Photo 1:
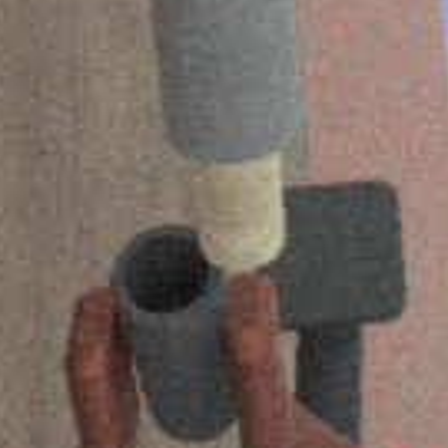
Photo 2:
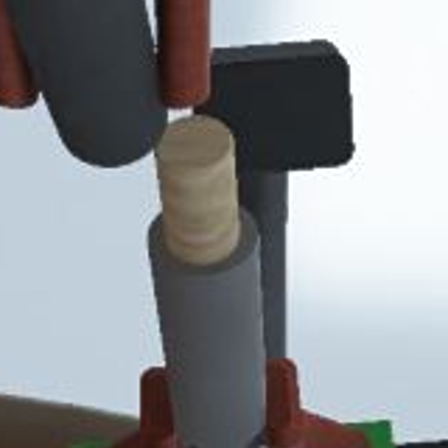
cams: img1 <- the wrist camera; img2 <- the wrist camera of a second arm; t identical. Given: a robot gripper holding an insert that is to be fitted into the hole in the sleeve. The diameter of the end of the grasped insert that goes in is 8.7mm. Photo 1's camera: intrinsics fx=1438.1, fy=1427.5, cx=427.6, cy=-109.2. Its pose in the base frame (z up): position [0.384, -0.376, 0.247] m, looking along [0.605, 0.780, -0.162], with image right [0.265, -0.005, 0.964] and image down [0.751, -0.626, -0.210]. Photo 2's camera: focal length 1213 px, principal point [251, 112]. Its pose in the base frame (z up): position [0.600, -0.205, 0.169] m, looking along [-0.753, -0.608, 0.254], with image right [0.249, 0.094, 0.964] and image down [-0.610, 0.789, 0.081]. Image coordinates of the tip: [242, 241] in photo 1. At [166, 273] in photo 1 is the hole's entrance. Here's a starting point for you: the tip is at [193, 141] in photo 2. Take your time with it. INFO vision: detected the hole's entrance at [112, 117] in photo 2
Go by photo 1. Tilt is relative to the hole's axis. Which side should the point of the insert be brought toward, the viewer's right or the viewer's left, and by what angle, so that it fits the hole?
The viewer's right, 4°
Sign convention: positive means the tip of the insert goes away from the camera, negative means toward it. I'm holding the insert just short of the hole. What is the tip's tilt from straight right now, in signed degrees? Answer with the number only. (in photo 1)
-19
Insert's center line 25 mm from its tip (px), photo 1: [226, 50]
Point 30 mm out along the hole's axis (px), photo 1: [131, 131]
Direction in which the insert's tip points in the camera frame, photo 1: [-0.01, 0.86, 0.51]
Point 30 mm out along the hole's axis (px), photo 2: [144, 217]
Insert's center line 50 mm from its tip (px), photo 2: [218, 394]
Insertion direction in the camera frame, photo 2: [-0.03, -0.43, -0.90]
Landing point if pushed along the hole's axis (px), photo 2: [190, 125]
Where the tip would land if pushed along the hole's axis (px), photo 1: [245, 258]
